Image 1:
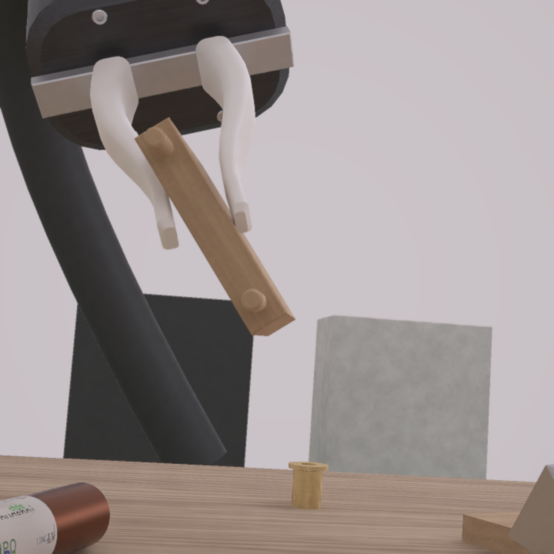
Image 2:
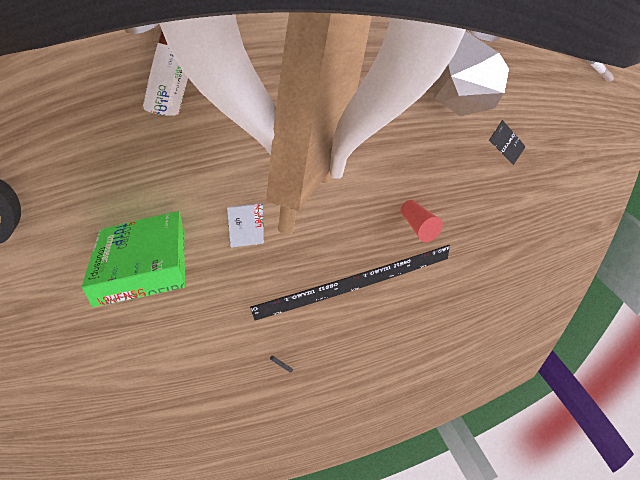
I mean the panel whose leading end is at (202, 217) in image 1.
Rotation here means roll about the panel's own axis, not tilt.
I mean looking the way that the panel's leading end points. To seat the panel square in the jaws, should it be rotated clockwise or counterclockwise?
counterclockwise
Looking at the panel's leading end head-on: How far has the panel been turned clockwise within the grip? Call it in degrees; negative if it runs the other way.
-17.8
